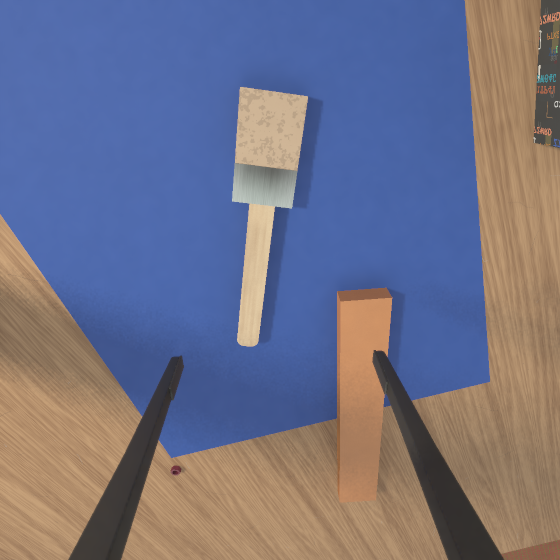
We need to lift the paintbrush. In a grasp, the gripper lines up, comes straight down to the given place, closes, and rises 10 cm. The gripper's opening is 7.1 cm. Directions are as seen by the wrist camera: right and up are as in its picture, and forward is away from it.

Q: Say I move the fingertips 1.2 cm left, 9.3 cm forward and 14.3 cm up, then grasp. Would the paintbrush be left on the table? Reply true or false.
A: false

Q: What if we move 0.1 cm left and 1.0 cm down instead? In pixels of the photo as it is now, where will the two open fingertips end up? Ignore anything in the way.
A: [181, 388] and [371, 383]

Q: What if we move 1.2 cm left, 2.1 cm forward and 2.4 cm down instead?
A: [169, 405] and [333, 400]

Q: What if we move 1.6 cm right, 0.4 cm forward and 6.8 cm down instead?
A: [228, 535] and [412, 529]

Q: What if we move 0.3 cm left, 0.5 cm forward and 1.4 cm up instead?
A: [178, 322] and [362, 317]

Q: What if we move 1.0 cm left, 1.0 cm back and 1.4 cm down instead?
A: [147, 407] and [352, 401]

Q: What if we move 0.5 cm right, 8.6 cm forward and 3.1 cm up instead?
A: [229, 278] and [345, 275]
